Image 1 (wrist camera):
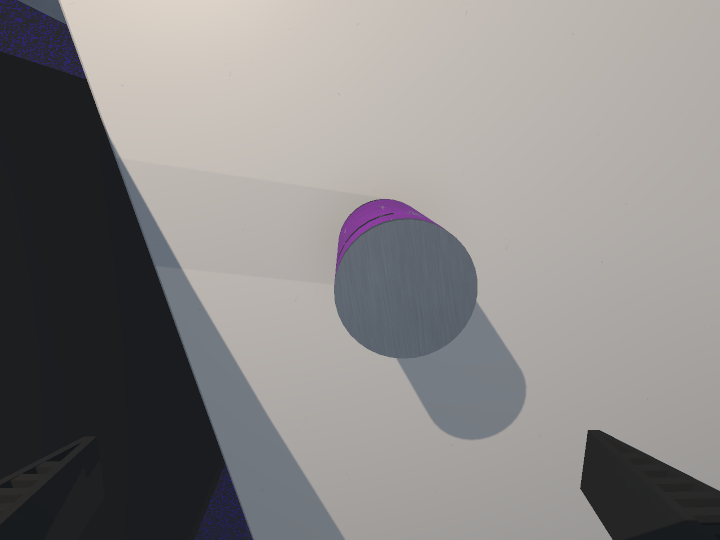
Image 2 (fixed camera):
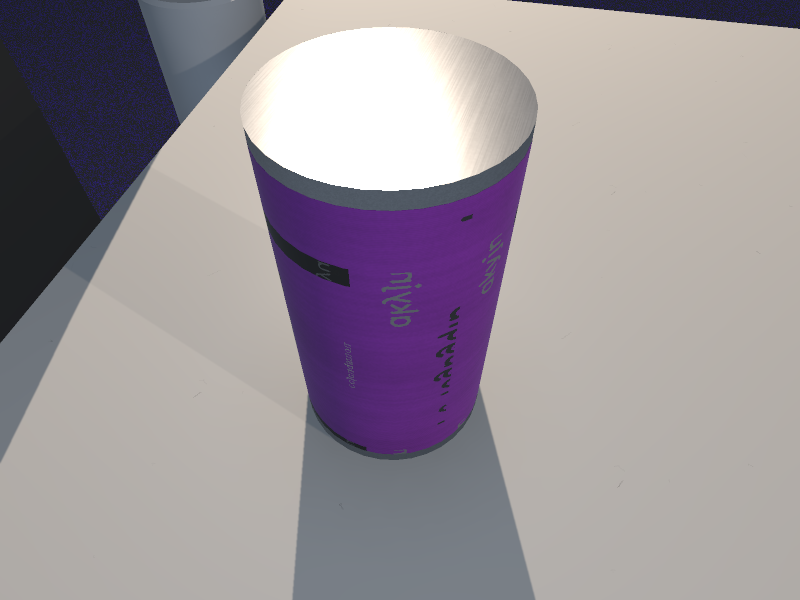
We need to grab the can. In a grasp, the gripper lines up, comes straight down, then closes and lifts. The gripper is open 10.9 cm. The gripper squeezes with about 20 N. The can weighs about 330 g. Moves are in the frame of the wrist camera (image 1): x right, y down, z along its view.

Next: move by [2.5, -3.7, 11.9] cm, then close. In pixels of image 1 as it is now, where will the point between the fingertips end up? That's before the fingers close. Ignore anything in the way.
[405, 283]

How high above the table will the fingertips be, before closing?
10.8 cm

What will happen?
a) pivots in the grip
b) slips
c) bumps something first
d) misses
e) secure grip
e

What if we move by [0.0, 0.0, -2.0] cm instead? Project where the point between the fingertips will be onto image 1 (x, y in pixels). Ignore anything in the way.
[343, 508]

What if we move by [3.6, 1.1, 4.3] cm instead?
[462, 442]
